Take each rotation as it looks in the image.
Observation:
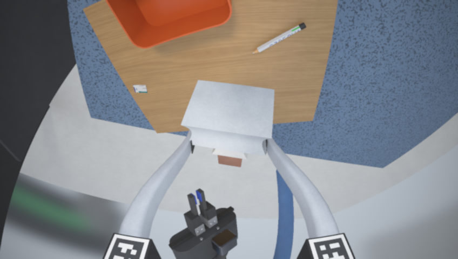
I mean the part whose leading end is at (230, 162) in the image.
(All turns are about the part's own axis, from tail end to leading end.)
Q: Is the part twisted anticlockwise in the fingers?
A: No
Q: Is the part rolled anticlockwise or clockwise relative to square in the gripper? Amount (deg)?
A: Clockwise, 10 degrees
